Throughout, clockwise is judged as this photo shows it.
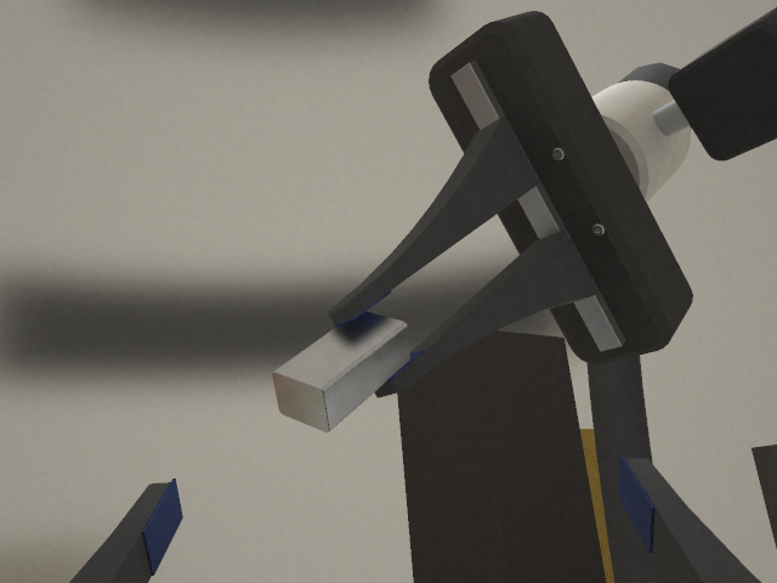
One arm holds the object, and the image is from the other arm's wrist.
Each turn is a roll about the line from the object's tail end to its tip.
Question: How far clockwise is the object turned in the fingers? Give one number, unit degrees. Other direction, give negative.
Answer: 31
